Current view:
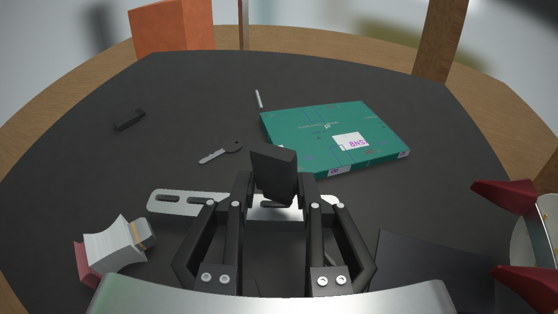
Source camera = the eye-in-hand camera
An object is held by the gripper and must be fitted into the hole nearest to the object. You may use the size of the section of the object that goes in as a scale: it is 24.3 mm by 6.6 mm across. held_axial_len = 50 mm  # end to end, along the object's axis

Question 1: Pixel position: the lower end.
(277, 198)
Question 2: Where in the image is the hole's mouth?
(275, 204)
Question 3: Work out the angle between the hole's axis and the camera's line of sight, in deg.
35
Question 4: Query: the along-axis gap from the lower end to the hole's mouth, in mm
9
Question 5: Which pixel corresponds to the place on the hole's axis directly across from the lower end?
(275, 197)
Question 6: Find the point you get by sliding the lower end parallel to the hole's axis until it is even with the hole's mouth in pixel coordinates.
(277, 205)
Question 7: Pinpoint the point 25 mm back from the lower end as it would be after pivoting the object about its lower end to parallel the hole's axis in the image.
(278, 177)
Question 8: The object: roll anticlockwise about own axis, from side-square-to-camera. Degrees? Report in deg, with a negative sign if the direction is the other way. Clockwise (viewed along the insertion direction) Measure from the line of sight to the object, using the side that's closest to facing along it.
-31
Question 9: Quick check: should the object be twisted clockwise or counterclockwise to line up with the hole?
counterclockwise
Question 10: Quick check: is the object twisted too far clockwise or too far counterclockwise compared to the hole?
clockwise
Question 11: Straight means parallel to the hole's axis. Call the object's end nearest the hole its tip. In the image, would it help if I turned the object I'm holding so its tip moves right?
No
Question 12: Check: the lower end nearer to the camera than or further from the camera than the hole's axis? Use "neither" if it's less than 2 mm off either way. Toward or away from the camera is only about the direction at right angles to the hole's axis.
neither
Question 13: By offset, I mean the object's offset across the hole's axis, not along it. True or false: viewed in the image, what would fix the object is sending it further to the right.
False
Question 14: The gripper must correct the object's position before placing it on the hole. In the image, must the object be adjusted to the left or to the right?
To the left
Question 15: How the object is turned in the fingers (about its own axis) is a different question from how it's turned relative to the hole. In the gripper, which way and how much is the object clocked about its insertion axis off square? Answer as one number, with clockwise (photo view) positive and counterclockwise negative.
26°
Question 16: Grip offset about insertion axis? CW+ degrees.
+26°
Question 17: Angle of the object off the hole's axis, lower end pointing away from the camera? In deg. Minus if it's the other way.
0
